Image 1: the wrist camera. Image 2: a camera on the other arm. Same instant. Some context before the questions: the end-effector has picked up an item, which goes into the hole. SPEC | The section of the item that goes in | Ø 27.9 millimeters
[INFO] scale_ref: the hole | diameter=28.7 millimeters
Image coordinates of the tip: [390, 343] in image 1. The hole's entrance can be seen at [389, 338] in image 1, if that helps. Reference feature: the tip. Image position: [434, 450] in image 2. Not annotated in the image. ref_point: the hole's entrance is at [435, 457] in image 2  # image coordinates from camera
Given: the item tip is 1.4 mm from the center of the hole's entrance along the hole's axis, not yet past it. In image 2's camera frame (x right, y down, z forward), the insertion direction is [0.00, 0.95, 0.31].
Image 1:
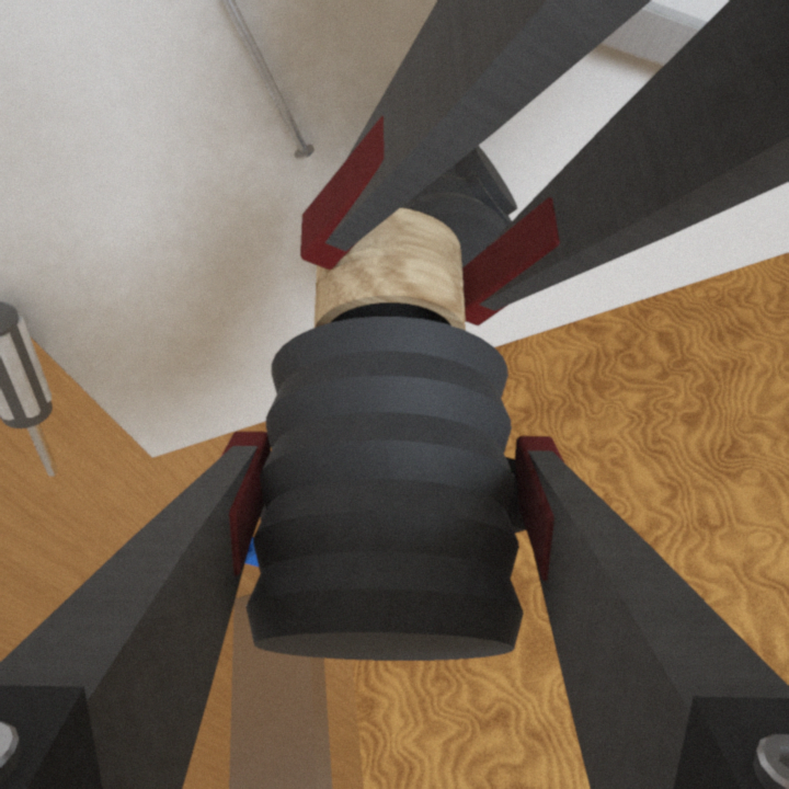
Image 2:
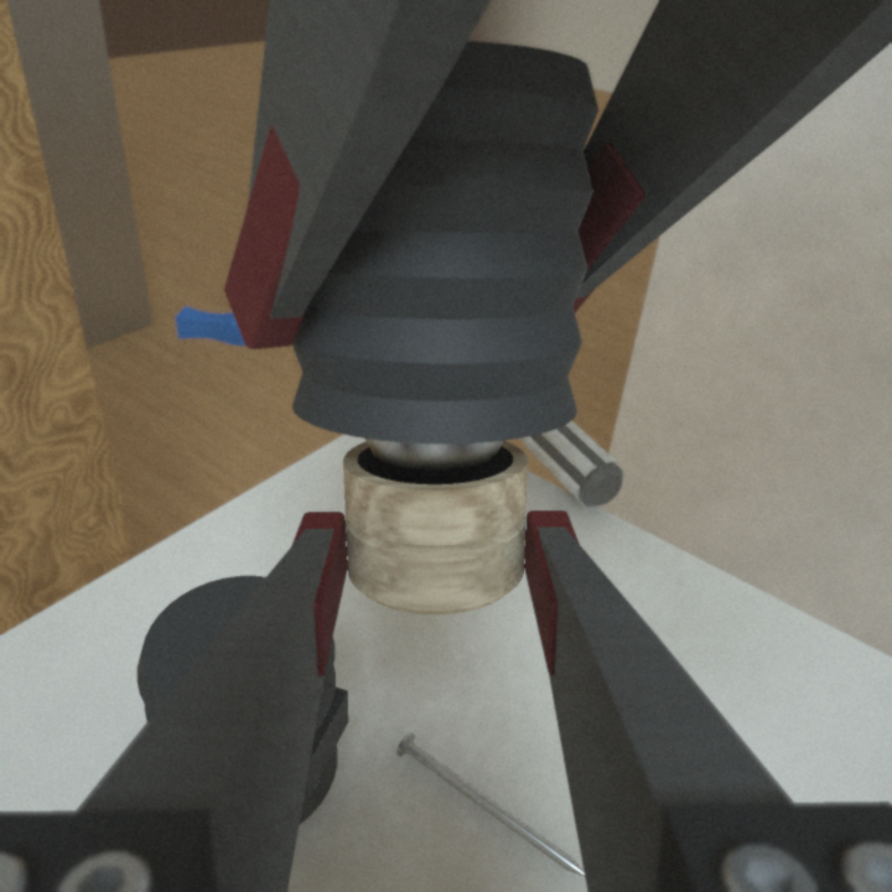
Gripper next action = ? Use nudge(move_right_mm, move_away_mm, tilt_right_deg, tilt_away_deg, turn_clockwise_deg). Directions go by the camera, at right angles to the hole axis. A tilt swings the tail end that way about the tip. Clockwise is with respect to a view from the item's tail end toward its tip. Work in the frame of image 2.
nudge(0.2, -0.1, -1, -1, 0)
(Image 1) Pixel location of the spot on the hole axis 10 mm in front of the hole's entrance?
[389, 378]
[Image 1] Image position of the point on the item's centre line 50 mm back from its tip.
[385, 572]
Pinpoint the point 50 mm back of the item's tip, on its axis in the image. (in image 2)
[438, 159]
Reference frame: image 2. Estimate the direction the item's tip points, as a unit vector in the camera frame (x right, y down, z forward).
[-0.02, 0.96, 0.30]
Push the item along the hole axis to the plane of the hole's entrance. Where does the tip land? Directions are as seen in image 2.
[434, 457]
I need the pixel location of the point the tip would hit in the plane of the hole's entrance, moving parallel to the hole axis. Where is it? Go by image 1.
[390, 338]
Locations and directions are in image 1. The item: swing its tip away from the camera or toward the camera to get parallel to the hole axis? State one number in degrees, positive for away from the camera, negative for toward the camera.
0
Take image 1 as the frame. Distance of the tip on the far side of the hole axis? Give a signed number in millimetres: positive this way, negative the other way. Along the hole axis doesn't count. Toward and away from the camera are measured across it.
0.2
